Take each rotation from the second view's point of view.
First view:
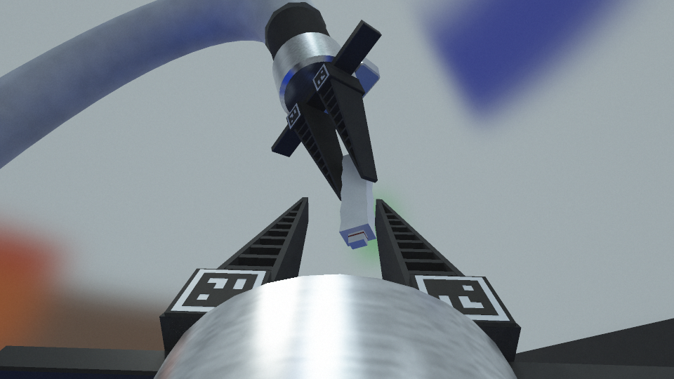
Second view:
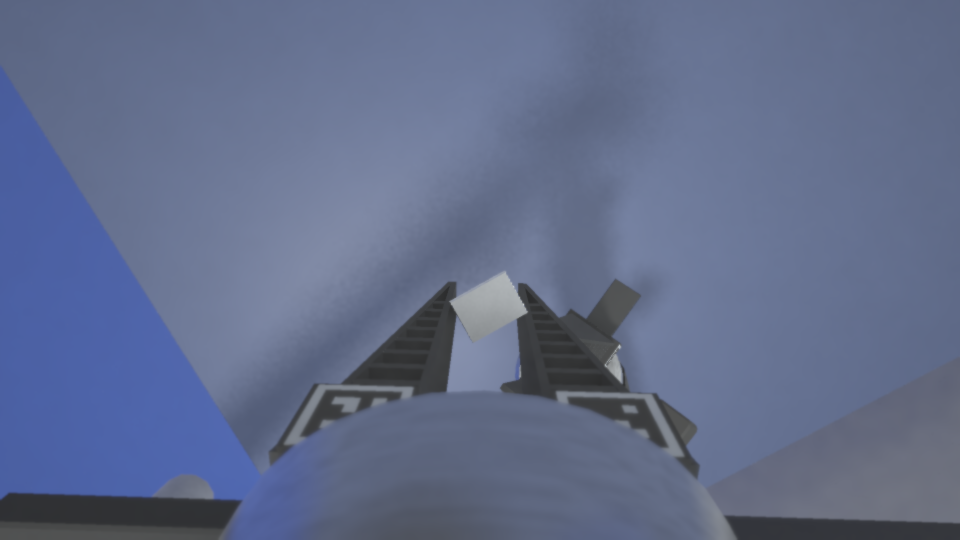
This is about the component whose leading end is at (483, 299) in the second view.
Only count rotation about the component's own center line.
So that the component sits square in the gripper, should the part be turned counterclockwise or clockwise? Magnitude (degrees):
clockwise, 31 degrees
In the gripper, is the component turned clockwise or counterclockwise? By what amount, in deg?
counterclockwise, 31 degrees
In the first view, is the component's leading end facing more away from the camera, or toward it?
toward
